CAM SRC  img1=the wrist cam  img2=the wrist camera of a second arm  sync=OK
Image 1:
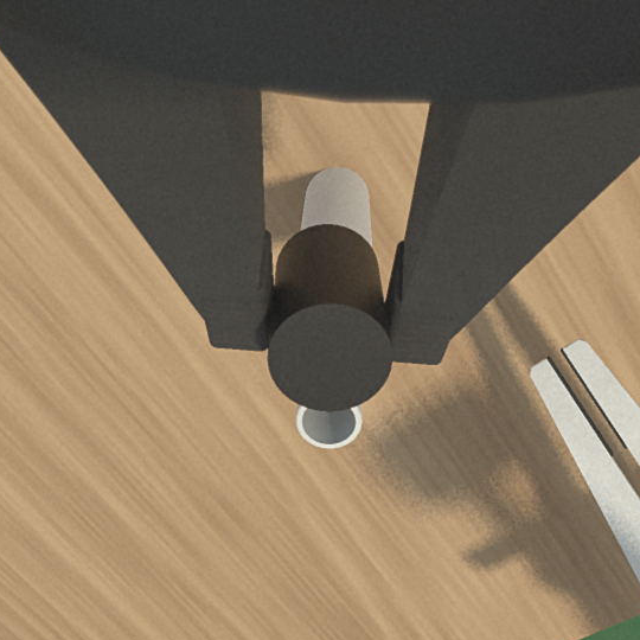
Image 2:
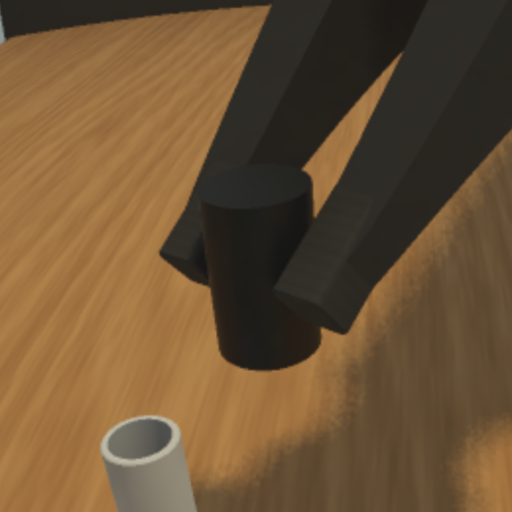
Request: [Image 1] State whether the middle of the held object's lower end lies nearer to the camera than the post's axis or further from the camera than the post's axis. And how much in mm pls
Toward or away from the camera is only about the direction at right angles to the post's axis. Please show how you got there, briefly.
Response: Image 1: leading end at (327, 271), post at (328, 422)
Image 2: leading end at (270, 342), post at (139, 438)
Let g be the gap along the axis, d the offset away from image 1's camera, and s the offset to the right in image 1
s ≈ -1.5 mm
In image 1 it looks -24.8 mm out along the axis: 0.55 g + 0.83 d + 0.01 s = -24.8
In image 2 it looks 10.5 mm out along the axis: 0.82 g - 0.31 d - 0.48 s = 10.5
Solving: g = 0.5 mm, d = -30.2 mm
Final answer: 30.2 mm nearer

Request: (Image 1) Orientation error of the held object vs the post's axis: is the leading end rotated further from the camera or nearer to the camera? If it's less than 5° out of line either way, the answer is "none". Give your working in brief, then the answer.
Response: If it were straight, the held object would be seen about 23° from end-on
It's seen about 25° from end-on
Its tail end leans 25 - 23 = 2° further from the camera, so its leading end points nearer to the camera
Final answer: none

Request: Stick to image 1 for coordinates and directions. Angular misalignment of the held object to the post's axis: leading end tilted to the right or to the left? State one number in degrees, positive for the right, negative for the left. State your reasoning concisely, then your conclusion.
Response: Leading end at (327, 271)
20 mm back along its center line: (329, 329)
If it were straight, that would be at (323, 326)
The difference has a component of 5.2 px to the right
At about 6.89 px/mm, that's 5.2 / 6.89 = 0.8 mm
Its tail end leans asin(0.8 / 20) = 2° that way, so its leading end points to the left
Final answer: -2

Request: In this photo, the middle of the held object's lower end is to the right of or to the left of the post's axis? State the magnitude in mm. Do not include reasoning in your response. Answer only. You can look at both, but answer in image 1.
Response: 1.5 mm left
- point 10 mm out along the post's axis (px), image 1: (327, 454)
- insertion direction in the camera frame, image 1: [0.04, -0.46, 0.89]
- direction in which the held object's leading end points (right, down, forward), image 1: [0.01, -0.48, 0.88]
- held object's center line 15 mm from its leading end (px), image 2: (262, 263)
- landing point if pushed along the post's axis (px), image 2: (270, 345)
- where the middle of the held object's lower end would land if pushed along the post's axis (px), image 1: (327, 270)

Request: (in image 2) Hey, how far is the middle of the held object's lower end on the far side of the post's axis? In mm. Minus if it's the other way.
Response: 20.0

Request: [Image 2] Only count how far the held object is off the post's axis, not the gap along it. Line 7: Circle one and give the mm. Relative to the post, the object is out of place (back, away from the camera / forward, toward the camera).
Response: Back, away from the camera, 20.0 mm
